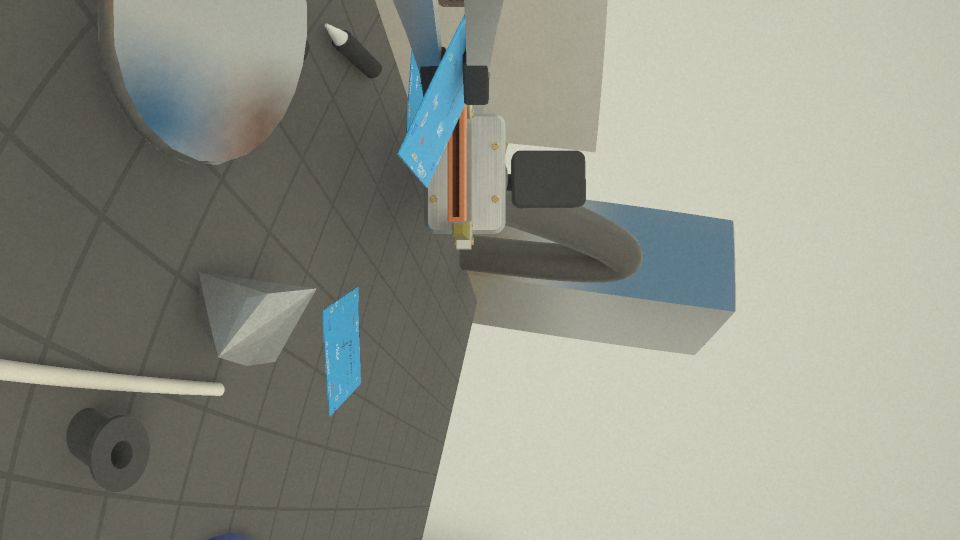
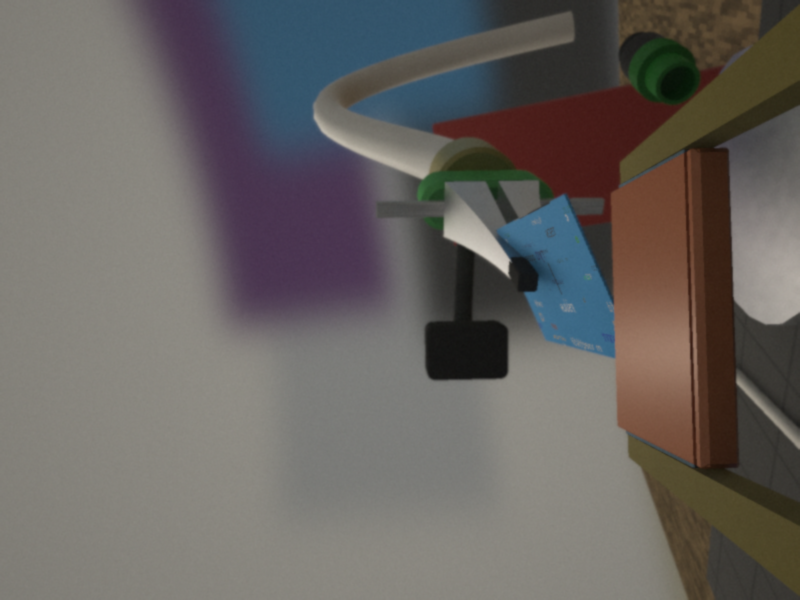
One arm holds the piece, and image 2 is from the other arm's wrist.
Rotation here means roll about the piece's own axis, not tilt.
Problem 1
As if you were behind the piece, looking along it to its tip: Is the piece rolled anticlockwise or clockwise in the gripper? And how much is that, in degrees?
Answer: clockwise, 24 degrees

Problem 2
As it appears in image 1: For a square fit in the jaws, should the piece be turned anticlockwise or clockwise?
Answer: anticlockwise

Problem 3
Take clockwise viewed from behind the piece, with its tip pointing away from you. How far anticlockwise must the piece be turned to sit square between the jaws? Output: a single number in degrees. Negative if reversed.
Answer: 24

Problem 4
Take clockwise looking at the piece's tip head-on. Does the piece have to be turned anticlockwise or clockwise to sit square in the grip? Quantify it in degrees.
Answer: clockwise, 24 degrees
